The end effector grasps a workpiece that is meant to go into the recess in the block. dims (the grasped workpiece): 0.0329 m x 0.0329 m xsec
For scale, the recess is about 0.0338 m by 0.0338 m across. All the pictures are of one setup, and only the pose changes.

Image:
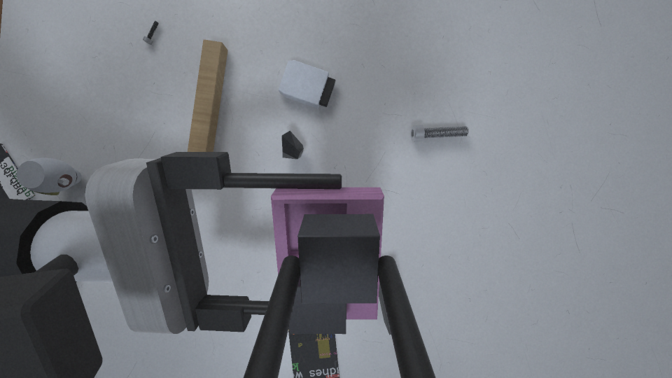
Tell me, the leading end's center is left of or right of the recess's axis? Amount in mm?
12.2 mm right
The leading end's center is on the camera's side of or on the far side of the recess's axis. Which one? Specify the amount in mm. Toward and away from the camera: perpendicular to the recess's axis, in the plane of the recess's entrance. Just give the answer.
2.6 mm to the camera's side
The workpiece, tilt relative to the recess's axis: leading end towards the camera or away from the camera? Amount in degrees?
1° away
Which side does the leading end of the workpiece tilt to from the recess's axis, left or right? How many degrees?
0°

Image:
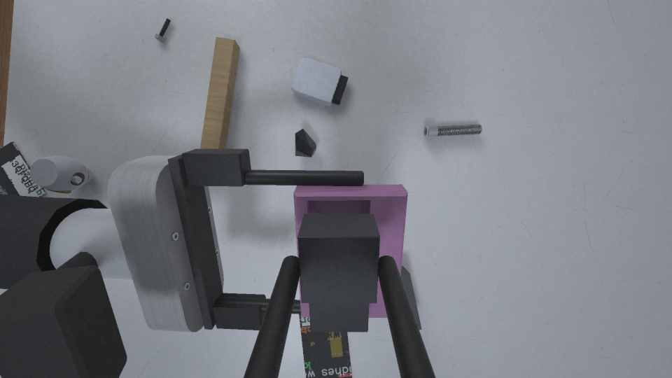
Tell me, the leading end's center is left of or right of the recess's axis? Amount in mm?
0.0 mm
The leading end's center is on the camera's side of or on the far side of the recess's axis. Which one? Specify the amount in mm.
0.0 mm
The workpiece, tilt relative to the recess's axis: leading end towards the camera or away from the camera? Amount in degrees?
0°
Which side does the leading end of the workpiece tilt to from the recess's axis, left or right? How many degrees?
0°
